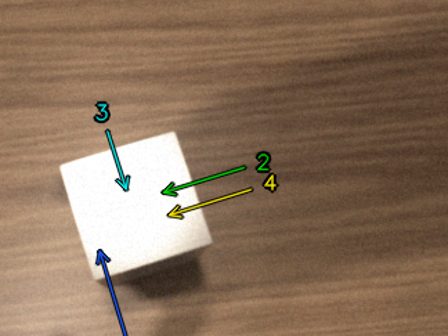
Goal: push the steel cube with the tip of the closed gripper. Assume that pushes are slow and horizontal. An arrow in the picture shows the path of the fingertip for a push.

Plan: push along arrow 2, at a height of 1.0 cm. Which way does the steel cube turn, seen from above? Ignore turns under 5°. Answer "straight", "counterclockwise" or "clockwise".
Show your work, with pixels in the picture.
The push goes from (244, 167) to (163, 192).
In the picture, it goes mostly left.
The center of mass is at (136, 217). Projected to the push's height, it's at (137, 223).
The push's line passes above the center of mass.
Pushing left, above the center of mass, turns it counterclockwise.
Answer: counterclockwise
